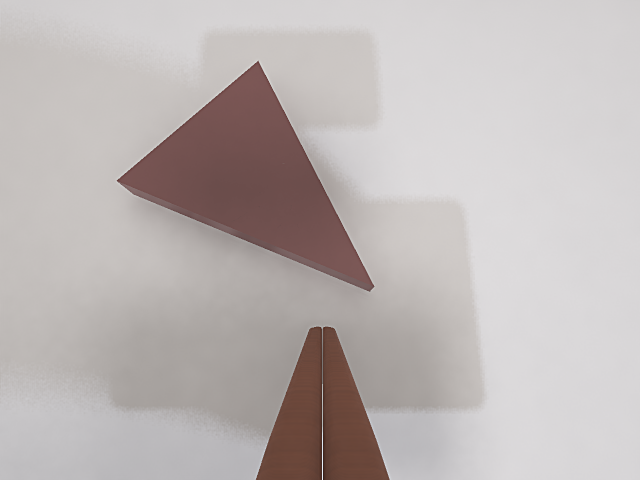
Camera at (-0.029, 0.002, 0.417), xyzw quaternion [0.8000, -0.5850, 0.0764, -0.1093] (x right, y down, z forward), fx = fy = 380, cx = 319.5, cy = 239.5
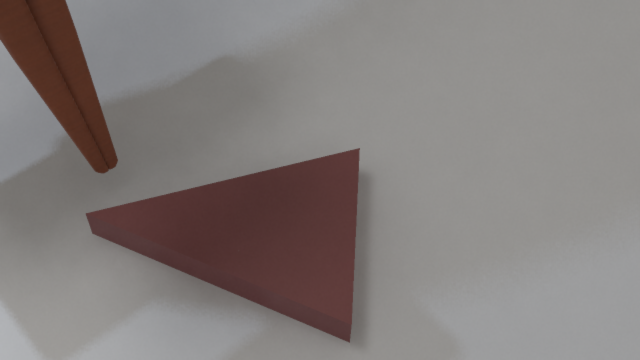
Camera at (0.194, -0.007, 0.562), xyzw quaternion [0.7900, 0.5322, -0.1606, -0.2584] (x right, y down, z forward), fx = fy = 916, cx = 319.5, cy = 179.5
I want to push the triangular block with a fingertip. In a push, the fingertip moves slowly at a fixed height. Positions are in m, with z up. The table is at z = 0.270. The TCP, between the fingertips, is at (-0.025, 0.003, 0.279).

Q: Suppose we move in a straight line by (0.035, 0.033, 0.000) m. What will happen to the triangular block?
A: It slides, and turns counterclockwise by about 10° (seen from above).

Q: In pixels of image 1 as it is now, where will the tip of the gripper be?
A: (268, 215)
